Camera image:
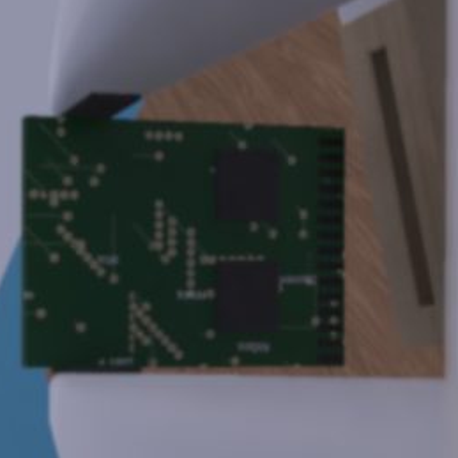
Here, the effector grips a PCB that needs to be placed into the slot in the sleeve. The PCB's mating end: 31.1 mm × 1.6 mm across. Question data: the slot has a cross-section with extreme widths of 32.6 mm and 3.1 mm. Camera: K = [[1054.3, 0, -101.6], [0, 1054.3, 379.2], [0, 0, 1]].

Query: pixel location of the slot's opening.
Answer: [400, 180]
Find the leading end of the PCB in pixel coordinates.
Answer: [342, 248]
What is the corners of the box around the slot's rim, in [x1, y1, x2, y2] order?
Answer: [367, 47, 433, 307]
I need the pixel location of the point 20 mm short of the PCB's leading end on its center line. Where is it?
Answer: [199, 245]
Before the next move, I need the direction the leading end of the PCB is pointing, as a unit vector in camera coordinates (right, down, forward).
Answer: [0.98, -0.01, 0.17]
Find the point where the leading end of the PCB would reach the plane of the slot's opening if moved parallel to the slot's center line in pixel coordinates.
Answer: [379, 239]
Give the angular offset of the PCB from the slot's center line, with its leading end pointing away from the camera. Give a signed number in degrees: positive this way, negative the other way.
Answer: -1
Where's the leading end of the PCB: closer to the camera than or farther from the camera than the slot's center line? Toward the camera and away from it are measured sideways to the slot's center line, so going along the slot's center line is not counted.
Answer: farther
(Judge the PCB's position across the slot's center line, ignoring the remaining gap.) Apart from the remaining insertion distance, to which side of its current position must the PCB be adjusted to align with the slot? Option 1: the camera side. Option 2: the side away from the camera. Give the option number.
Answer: 1
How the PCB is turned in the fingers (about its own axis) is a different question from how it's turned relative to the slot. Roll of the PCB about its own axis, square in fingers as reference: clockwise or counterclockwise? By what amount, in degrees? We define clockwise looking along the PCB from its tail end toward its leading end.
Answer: 0°
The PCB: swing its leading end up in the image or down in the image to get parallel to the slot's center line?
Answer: up
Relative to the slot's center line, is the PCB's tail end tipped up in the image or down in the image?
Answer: up
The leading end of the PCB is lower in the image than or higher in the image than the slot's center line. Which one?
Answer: lower
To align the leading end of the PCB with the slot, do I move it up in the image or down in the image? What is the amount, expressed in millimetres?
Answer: 6.9 mm up
